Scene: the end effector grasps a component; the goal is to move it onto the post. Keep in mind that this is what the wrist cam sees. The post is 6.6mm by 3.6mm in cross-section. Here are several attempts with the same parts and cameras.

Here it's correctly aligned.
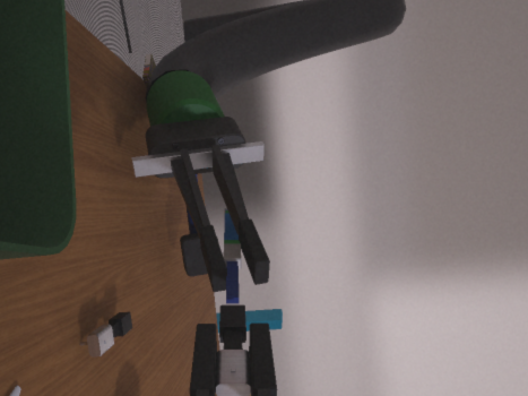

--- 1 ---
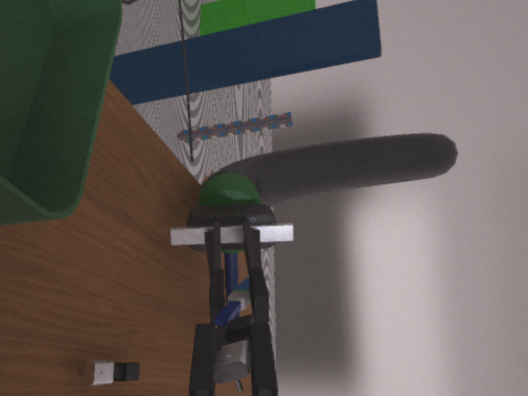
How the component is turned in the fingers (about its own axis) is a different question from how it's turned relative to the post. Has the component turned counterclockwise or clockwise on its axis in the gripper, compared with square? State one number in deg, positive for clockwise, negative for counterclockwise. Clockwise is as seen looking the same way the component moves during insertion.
-18
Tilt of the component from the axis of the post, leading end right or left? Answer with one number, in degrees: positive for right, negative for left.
-4
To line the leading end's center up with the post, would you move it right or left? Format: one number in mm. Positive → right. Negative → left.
-11.1
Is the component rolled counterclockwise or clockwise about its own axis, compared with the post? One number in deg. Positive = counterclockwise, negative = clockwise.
20
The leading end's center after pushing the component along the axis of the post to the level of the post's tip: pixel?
(243, 324)
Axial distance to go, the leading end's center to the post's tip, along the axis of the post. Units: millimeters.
1.1 mm

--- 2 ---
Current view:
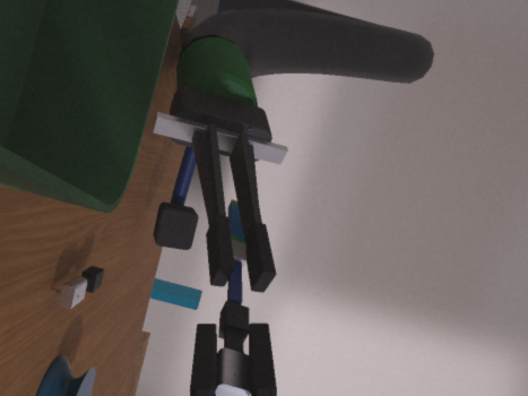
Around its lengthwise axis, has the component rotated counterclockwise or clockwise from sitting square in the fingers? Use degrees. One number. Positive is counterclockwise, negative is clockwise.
-22
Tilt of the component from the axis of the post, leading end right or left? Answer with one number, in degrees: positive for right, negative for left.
0
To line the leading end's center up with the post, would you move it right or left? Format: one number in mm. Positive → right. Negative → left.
0.0
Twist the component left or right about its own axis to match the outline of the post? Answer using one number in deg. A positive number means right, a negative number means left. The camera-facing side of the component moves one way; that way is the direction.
0
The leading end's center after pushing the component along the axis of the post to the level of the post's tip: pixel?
(234, 303)
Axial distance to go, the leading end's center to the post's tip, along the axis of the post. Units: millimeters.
5.3 mm

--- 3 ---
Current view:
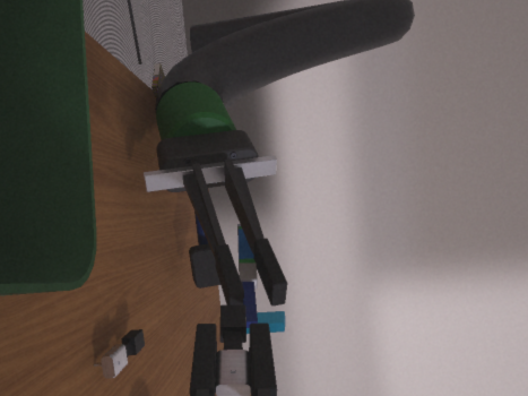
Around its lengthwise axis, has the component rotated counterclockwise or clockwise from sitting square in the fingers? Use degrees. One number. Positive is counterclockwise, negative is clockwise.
0
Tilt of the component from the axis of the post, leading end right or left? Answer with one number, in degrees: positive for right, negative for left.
0
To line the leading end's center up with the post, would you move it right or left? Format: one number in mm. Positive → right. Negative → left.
8.4
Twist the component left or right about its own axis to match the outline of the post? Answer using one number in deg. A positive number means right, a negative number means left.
0
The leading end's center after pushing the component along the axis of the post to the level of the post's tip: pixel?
(233, 310)
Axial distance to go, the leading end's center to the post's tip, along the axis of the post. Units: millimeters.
1.6 mm

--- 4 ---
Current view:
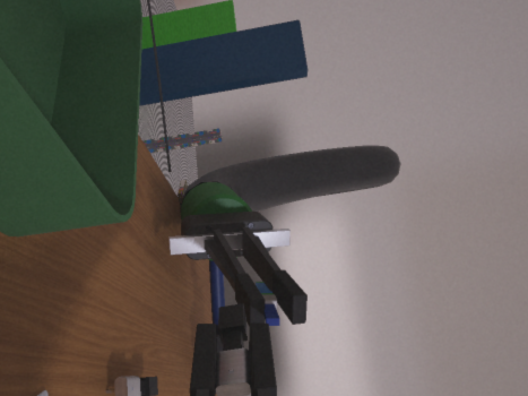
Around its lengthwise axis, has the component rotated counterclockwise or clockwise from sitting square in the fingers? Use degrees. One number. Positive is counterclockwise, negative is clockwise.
10
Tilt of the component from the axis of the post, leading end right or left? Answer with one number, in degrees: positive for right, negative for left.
-1
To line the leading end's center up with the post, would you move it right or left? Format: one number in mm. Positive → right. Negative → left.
19.6
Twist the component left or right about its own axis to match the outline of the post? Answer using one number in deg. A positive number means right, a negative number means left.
10
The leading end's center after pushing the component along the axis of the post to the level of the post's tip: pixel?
(232, 310)
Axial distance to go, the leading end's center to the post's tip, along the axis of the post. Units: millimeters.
Unclear when looking along the axis: probably 0 to 8 mm. A look from the side would help.

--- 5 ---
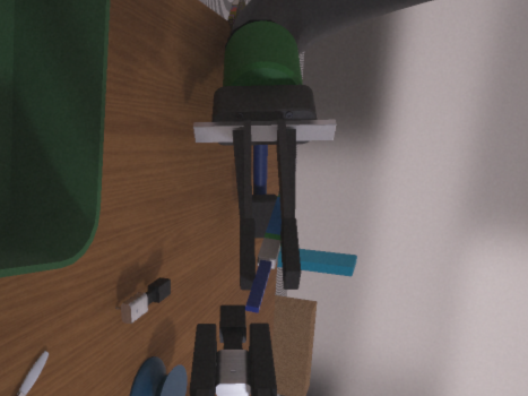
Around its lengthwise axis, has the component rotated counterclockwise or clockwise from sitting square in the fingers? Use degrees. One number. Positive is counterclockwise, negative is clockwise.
0
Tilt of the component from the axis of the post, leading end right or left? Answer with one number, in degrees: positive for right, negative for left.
-12
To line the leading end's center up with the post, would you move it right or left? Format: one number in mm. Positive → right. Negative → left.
8.5
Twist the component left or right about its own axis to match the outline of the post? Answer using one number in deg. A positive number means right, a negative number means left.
3
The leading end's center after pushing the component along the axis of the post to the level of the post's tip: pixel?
(237, 299)
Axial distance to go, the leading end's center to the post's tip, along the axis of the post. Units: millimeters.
8.9 mm

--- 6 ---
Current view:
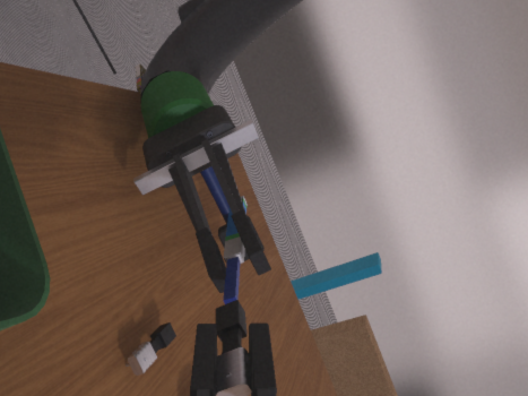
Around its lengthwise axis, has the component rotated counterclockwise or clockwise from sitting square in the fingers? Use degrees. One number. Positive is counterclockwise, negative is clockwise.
26
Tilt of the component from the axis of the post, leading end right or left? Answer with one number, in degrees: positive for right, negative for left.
-4
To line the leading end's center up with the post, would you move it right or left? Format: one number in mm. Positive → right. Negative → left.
-0.4
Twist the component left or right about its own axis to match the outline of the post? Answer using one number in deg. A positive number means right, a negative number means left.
5
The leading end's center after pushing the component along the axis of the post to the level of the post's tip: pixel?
(231, 294)
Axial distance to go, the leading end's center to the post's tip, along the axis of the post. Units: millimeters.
12.1 mm

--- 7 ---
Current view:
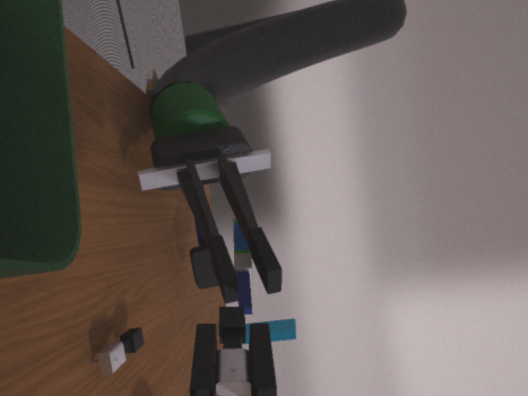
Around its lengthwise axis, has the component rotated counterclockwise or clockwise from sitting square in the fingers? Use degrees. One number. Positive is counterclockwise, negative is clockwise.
0
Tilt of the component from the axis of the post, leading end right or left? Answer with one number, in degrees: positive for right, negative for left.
-1
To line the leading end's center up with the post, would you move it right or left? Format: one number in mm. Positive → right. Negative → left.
6.5
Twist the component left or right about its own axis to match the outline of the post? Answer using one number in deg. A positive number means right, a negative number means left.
-3
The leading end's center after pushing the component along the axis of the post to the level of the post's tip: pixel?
(231, 312)
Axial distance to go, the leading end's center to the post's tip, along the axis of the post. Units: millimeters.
1.8 mm
